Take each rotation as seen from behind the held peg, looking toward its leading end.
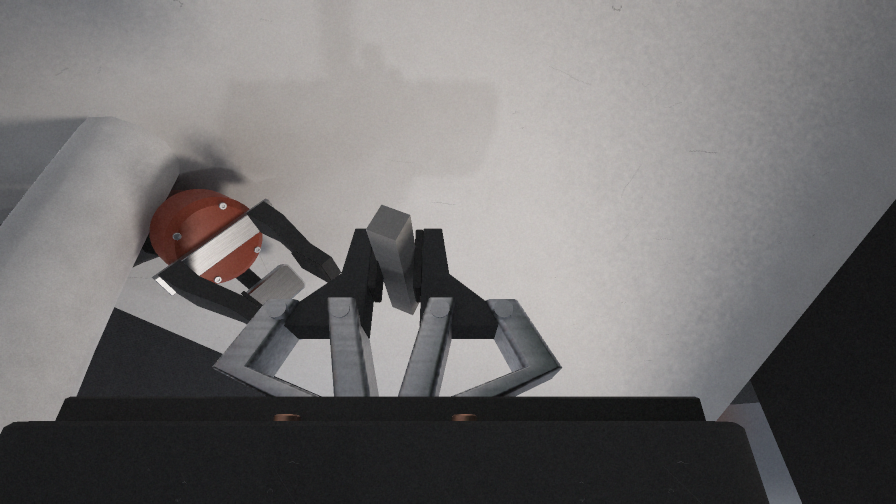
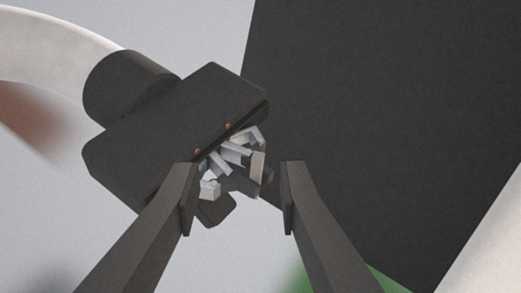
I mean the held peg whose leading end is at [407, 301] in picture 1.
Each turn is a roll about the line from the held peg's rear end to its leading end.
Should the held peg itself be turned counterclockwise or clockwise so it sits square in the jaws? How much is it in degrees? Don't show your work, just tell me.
counterclockwise, 23°
